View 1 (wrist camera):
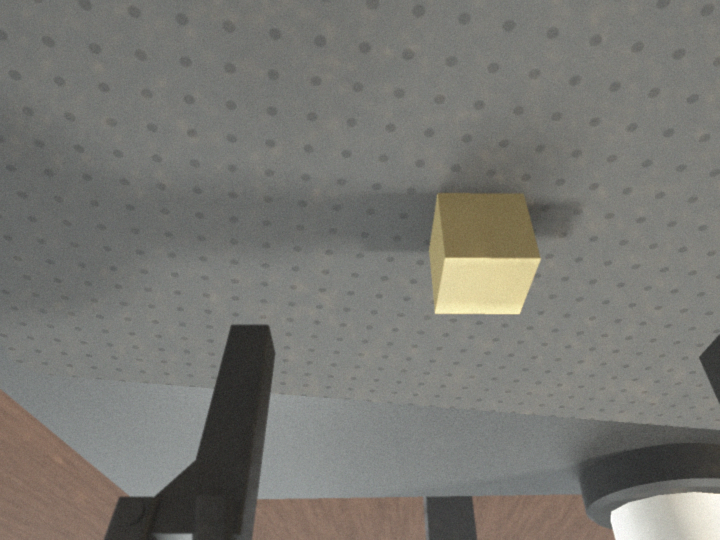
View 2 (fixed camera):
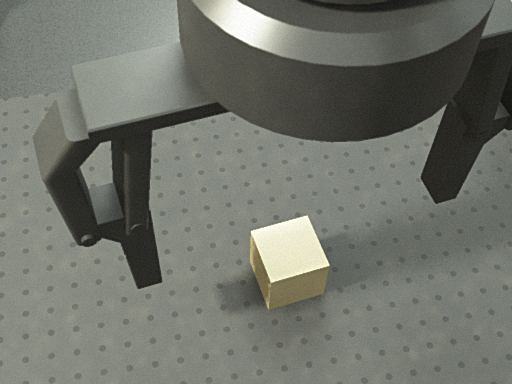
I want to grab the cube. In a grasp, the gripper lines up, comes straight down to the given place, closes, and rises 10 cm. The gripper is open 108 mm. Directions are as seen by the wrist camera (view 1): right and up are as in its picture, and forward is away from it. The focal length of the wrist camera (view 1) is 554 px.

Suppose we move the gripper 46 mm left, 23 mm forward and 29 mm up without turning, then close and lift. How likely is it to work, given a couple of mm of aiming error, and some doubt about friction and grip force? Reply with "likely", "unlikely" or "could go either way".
unlikely

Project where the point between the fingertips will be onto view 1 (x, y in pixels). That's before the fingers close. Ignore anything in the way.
(312, 230)

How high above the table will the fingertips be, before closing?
6 mm

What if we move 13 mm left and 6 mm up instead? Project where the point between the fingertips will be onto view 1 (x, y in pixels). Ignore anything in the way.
(437, 315)

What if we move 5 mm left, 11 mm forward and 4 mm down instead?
(463, 350)

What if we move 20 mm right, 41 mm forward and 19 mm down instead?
(522, 384)

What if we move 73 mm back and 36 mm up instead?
(639, 114)

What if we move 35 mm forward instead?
(464, 327)
